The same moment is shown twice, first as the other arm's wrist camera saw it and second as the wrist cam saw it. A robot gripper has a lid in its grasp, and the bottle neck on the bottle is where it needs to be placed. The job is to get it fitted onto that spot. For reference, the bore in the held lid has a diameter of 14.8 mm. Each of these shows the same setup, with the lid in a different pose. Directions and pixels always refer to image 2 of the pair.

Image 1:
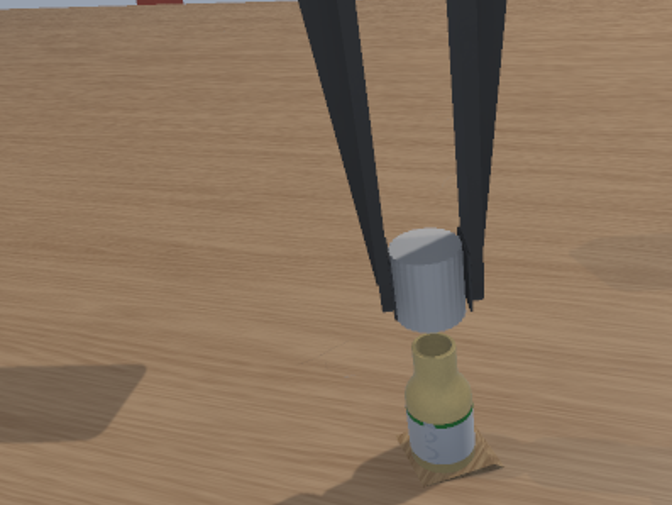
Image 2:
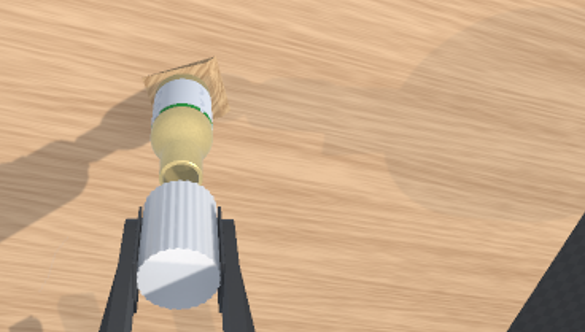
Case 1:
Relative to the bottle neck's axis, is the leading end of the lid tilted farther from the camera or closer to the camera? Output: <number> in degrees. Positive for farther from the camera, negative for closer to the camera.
0

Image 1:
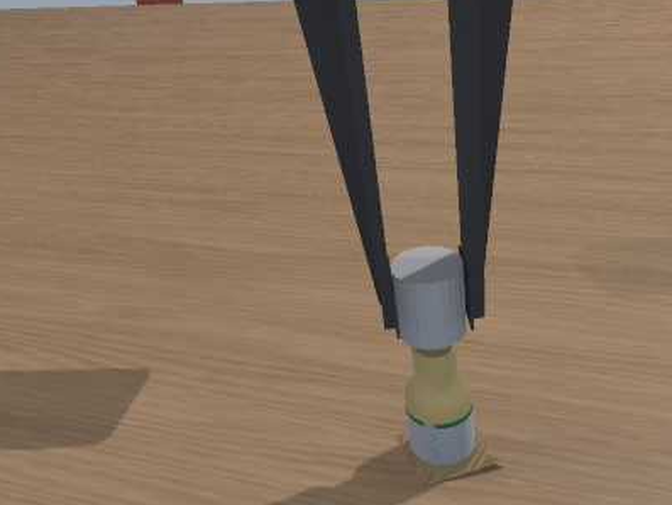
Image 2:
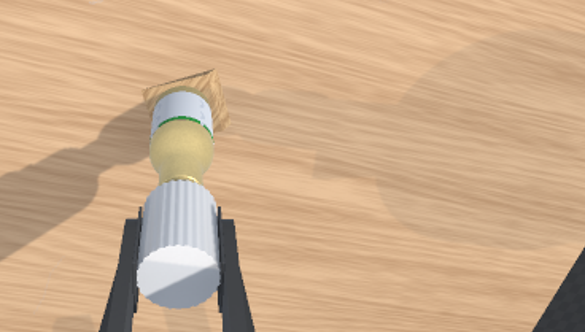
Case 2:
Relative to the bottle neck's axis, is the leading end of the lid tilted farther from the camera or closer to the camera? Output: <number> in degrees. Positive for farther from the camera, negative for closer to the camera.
0

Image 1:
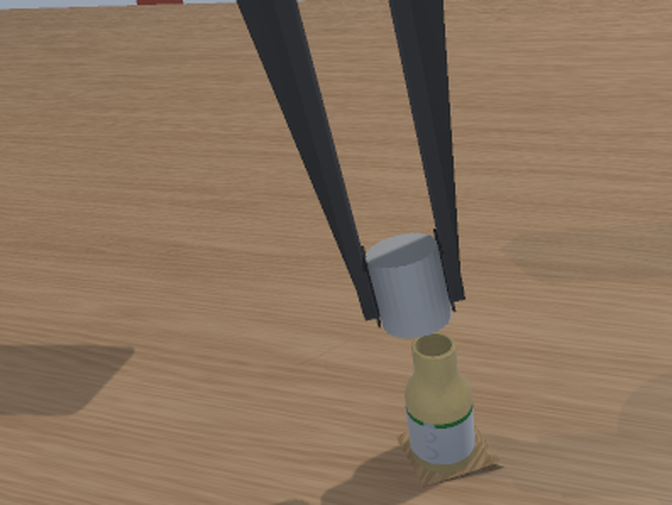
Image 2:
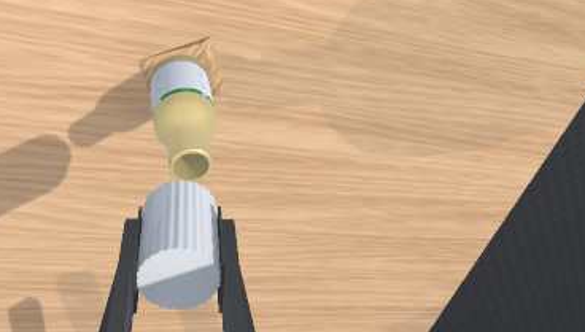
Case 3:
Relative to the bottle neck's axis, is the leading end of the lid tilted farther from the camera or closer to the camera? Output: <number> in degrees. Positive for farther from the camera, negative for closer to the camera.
6

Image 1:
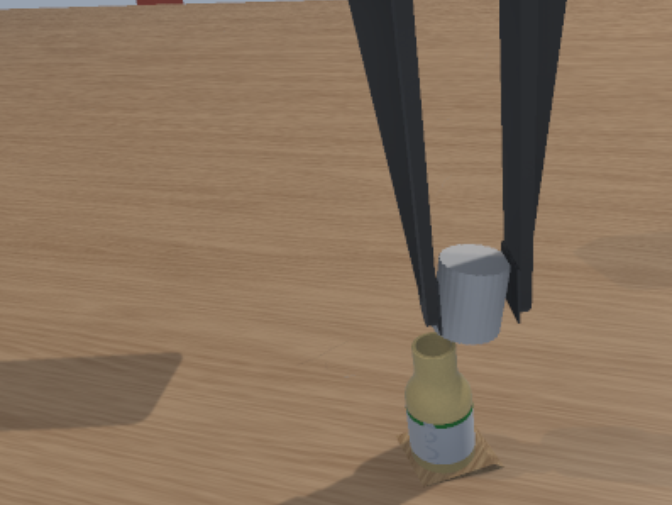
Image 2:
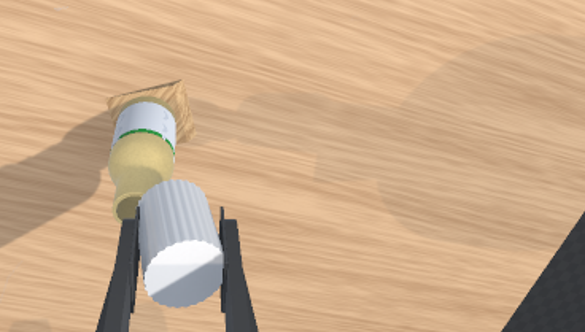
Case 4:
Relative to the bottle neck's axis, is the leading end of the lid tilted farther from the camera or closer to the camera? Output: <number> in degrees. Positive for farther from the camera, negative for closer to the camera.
4

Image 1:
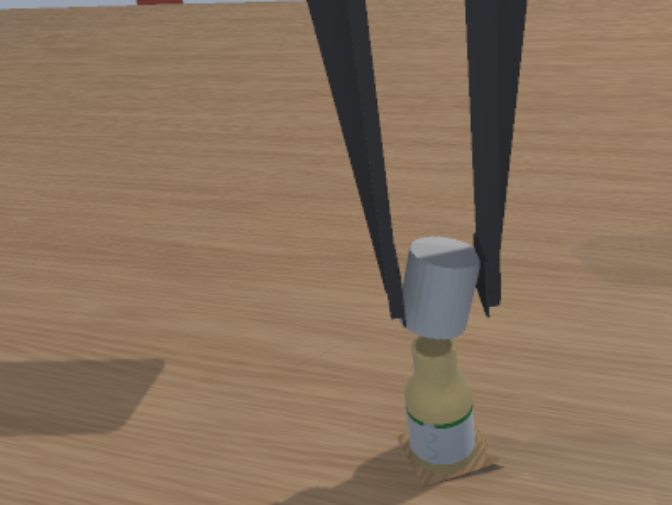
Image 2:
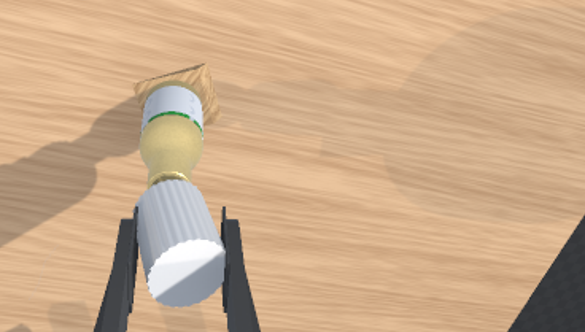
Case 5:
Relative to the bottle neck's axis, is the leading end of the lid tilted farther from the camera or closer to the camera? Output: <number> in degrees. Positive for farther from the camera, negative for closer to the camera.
4
